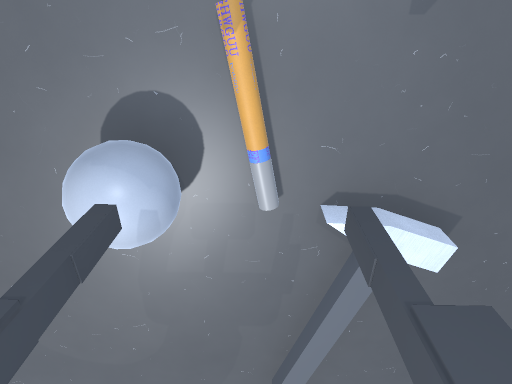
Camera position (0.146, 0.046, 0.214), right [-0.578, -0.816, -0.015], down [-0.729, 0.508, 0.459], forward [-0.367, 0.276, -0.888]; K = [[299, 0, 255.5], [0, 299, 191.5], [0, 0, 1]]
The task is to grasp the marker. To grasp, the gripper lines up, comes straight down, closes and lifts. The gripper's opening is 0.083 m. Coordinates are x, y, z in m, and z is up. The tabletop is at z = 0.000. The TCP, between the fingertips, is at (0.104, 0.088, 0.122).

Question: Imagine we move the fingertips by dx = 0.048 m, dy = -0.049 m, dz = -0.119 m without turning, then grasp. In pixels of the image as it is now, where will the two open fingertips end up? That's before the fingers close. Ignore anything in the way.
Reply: (197, 22) and (332, 22)

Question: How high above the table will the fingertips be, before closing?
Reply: 0.002 m

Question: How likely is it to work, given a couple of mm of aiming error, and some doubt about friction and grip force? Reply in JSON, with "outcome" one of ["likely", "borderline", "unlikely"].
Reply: {"outcome": "likely"}

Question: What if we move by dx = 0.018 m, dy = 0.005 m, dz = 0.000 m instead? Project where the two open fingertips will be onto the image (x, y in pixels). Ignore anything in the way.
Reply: (71, 187) and (309, 189)

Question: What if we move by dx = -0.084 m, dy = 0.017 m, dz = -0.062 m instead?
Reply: (233, 266) and (358, 268)

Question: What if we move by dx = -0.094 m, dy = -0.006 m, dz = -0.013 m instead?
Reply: (273, 325) and (435, 327)

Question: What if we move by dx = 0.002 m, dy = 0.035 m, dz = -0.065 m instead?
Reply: (121, 184) and (262, 185)
